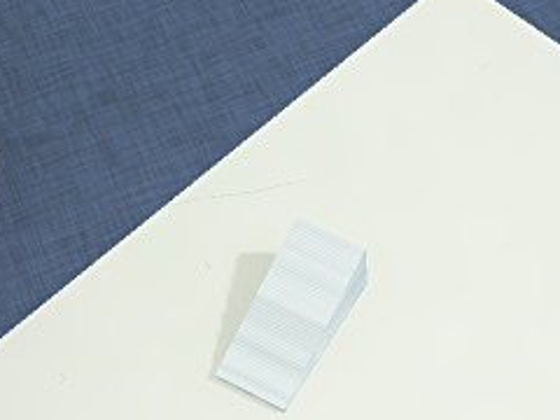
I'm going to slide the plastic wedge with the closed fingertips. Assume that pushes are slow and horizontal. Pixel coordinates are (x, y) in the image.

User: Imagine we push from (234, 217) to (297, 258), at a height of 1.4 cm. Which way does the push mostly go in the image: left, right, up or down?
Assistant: right

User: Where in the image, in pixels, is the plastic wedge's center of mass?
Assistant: (302, 302)

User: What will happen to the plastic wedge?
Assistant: It slides, and turns clockwise by about 25° (seen from above).
